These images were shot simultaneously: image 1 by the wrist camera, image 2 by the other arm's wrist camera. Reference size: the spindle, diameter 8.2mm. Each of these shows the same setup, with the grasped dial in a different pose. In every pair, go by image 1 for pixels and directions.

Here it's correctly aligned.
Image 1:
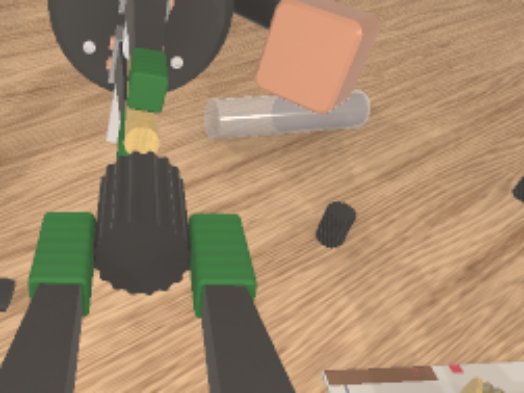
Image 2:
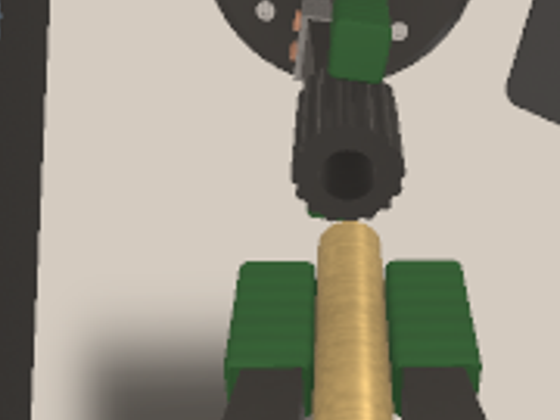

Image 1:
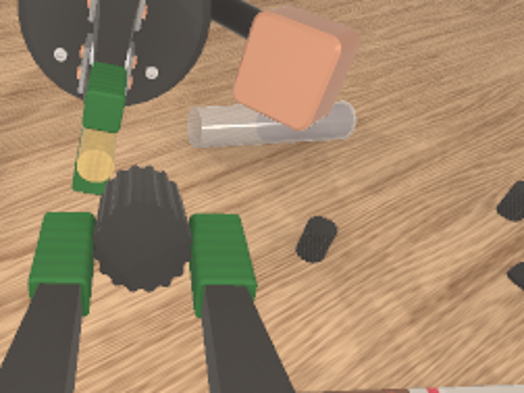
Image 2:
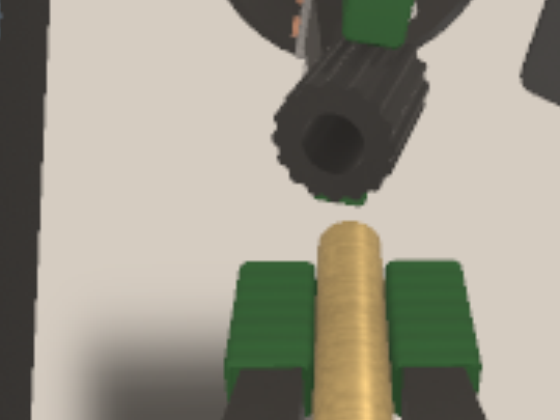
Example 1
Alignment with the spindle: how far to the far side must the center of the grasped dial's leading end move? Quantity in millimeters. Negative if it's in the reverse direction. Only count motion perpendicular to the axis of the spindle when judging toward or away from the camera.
-3.3
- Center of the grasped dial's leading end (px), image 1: (140, 204)

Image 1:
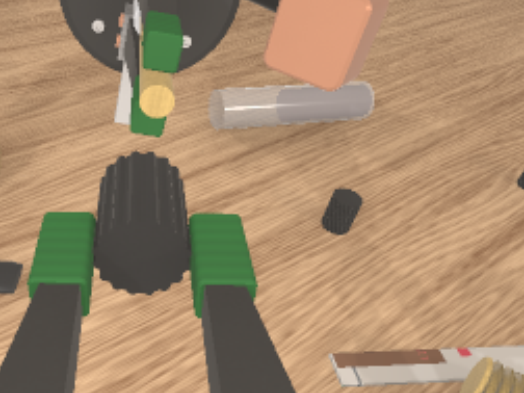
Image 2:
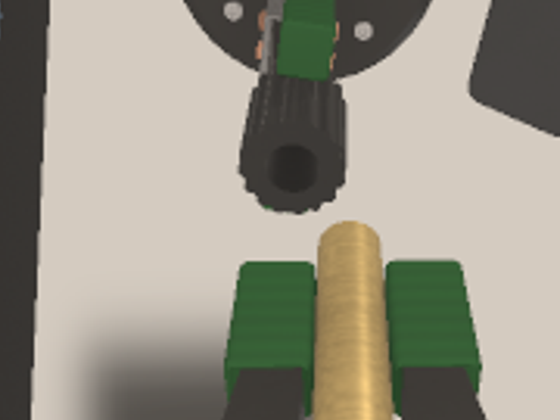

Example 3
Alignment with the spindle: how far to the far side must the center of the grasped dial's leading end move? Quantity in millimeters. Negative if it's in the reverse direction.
-7.9
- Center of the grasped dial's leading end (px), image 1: (141, 187)

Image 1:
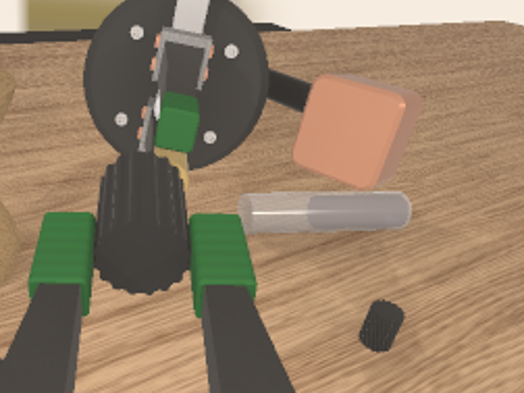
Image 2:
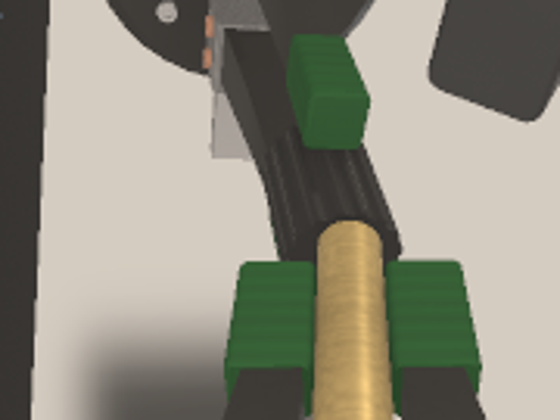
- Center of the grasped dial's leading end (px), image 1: (141, 186)
